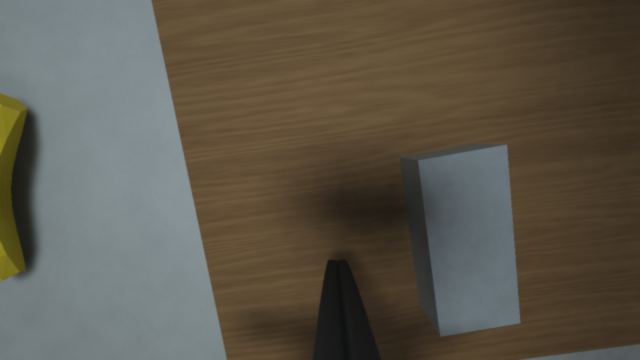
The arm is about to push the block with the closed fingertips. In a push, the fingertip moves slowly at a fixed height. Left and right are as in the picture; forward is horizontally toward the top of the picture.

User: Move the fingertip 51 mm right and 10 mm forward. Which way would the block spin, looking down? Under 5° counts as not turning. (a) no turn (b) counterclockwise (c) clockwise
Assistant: a

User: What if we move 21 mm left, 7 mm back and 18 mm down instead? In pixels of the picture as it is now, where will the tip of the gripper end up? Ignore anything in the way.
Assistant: (294, 261)

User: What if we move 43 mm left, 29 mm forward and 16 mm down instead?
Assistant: (249, 194)
